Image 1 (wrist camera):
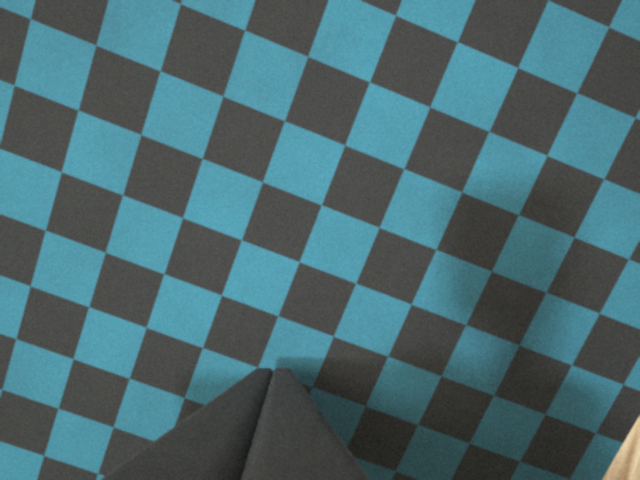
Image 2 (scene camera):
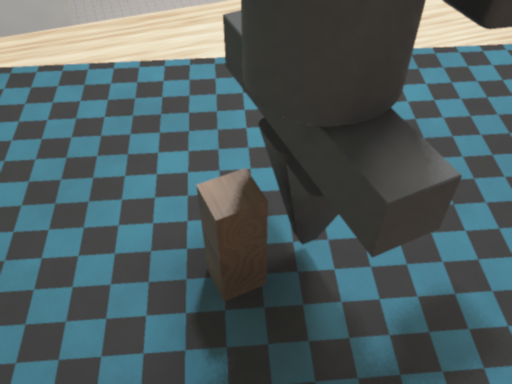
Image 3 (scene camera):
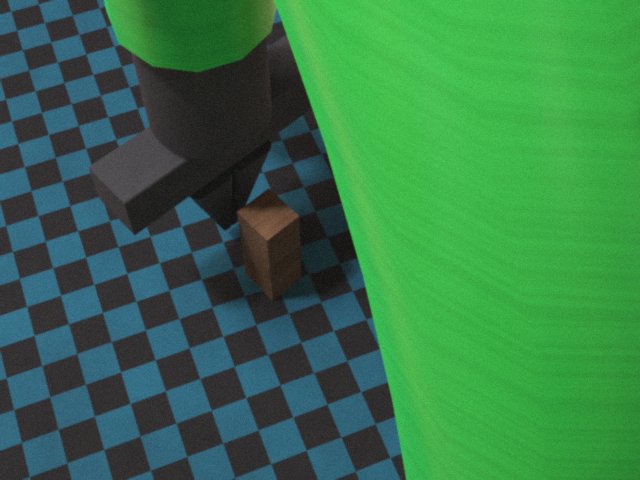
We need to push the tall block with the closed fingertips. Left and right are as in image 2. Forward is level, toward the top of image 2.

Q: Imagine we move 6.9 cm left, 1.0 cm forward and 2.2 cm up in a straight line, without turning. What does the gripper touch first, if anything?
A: The tall block
